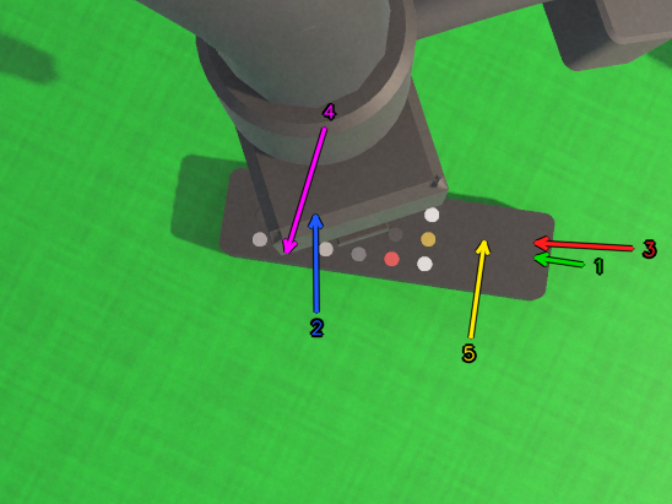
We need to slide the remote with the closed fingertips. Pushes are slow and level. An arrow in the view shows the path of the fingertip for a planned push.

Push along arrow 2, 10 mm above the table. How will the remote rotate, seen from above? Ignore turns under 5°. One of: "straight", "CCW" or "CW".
CW
